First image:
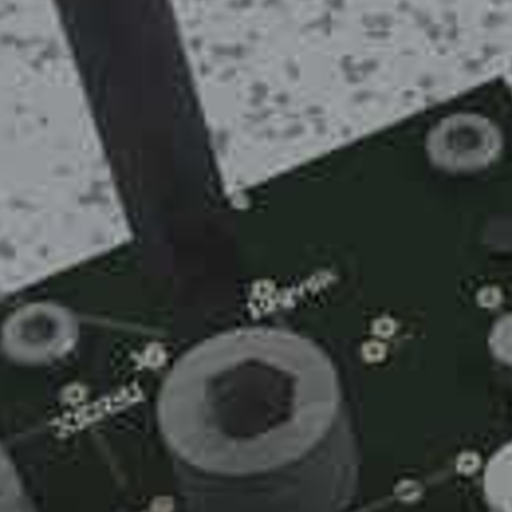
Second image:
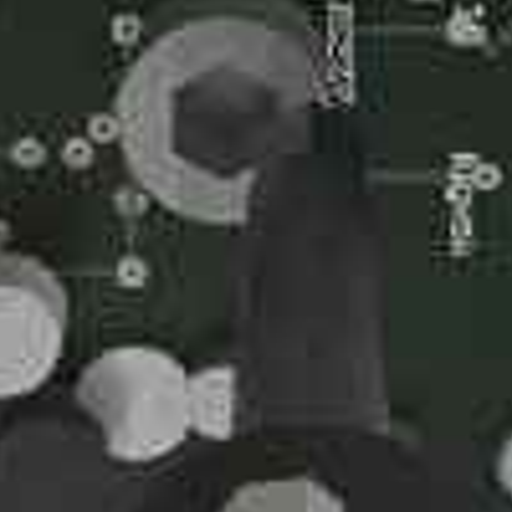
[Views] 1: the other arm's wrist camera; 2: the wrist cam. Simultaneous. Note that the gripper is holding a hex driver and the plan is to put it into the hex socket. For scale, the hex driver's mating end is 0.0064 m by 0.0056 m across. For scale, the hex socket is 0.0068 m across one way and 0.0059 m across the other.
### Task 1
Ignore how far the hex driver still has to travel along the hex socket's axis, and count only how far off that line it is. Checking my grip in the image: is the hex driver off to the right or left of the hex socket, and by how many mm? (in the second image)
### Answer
Right, 4.6 mm
